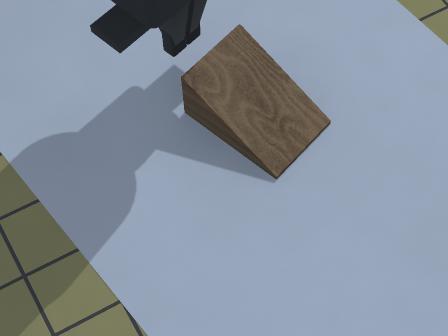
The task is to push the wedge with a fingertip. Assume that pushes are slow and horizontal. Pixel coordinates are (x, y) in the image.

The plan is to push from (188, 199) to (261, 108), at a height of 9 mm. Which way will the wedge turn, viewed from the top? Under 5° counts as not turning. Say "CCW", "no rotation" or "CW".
CCW
